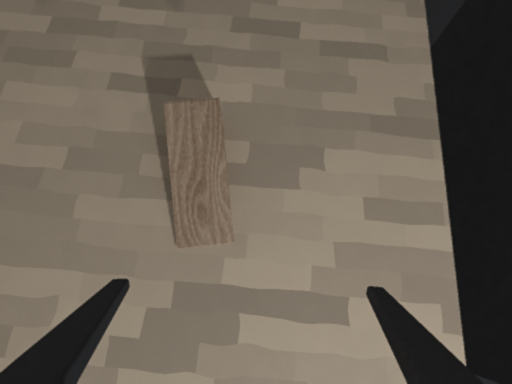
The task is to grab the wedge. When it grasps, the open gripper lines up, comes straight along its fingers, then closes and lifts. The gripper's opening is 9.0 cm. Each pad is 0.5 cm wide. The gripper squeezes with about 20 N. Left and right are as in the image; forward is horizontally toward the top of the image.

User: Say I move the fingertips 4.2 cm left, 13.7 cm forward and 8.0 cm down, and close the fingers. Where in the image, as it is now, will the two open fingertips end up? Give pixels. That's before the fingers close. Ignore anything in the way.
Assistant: [134, 98] and [253, 103]

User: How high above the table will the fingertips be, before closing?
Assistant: 3.8 cm

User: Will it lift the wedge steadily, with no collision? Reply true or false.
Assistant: false
